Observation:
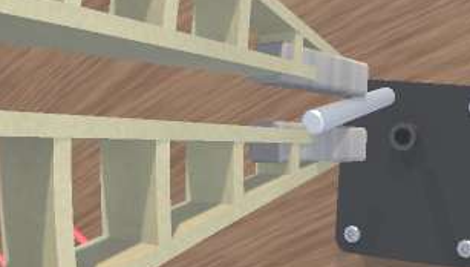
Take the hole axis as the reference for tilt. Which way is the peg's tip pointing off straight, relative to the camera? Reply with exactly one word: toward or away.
away
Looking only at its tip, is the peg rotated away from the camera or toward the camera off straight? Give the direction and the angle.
Away from the camera, 3°
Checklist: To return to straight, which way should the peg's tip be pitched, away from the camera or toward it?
The tip should be pitched 3° toward the camera.
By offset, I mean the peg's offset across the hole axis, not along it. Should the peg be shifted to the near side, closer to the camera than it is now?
Yes
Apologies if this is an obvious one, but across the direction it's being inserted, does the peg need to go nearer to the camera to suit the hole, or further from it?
nearer
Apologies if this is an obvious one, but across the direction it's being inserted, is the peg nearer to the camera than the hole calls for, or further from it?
further
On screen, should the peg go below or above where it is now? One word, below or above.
below
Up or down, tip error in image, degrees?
Up 11°
